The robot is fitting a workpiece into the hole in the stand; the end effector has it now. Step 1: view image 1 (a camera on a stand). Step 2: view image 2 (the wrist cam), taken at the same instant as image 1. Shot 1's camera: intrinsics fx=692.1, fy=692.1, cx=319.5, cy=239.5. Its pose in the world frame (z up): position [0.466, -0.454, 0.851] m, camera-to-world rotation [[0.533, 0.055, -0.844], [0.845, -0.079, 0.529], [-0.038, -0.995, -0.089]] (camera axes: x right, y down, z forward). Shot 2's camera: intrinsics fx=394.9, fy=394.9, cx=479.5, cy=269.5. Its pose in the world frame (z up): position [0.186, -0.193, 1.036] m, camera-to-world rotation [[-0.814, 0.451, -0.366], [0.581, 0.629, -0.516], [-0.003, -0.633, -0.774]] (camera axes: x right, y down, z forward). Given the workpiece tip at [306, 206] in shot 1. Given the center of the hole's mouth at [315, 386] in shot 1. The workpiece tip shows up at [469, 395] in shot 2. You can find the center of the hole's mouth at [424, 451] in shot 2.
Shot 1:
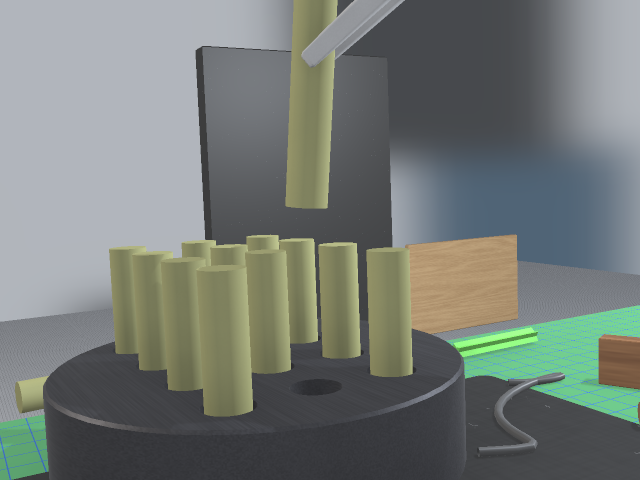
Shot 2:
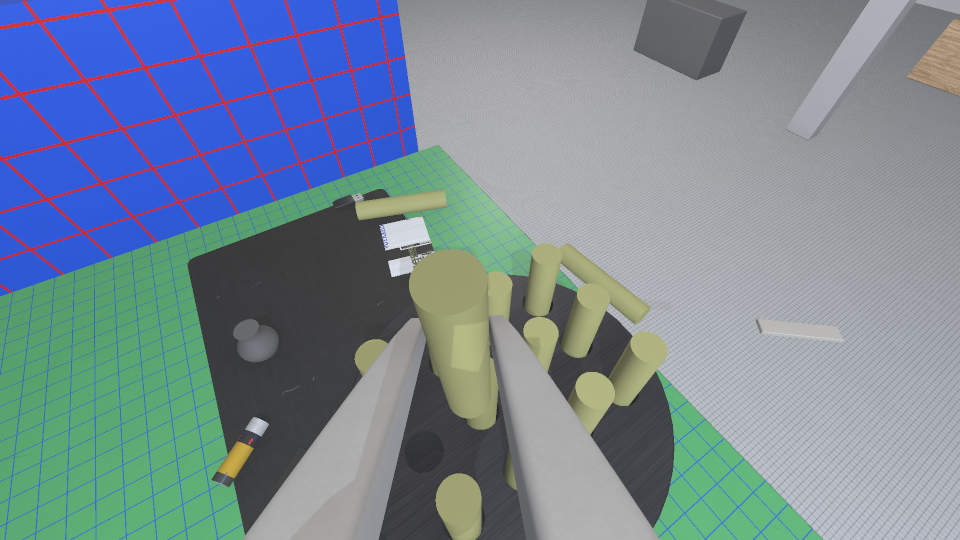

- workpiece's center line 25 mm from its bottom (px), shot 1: [308, 160]
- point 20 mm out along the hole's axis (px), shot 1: [314, 347]
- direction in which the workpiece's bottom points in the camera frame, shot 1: [-0.05, 0.99, 0.12]
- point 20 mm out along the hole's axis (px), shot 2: [420, 442]
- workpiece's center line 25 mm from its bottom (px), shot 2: [466, 379]
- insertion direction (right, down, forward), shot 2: [0.00, 0.63, 0.77]
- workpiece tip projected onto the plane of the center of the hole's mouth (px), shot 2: [472, 445]
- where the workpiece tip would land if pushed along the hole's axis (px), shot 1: [312, 369]

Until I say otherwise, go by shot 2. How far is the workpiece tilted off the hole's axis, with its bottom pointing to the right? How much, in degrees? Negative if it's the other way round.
3

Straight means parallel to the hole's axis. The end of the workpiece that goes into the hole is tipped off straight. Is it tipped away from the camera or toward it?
away

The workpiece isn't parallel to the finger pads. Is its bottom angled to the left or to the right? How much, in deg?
3° right
